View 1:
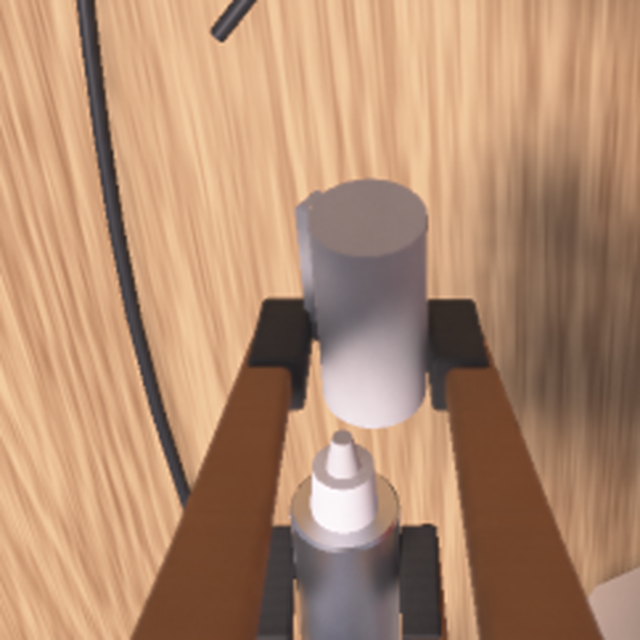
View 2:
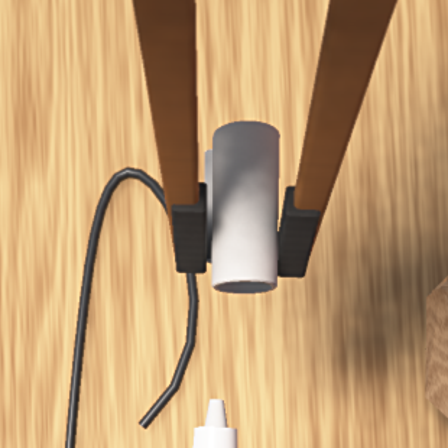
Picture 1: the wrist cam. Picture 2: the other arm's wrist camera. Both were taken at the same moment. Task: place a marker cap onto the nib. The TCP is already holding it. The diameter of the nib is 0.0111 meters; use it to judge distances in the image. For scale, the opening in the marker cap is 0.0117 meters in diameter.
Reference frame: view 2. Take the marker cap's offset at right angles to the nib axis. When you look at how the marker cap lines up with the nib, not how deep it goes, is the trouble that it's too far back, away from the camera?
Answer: No

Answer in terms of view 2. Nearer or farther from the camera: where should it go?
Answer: farther

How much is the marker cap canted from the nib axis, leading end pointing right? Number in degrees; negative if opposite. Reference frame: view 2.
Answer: 1

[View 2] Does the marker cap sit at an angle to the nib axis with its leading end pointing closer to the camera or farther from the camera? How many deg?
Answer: 3 deg farther

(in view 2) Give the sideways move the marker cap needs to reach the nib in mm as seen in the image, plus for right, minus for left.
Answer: -5 mm
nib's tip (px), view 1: (342, 437)
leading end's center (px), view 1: (374, 389)
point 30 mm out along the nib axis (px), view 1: (336, 289)
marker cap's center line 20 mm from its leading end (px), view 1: (370, 280)
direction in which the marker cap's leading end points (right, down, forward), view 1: [0.03, 0.72, 0.69]
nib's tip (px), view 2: (216, 400)
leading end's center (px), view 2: (244, 287)
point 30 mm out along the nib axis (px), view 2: (220, 268)
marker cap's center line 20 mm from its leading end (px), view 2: (245, 188)
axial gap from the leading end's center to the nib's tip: 23 mm
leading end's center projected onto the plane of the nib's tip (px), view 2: (241, 395)
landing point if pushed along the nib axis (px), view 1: (376, 497)

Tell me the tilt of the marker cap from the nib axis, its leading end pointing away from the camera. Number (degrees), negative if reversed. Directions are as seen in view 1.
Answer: 3

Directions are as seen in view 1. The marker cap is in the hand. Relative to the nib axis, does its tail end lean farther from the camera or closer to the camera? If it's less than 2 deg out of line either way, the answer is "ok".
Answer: closer
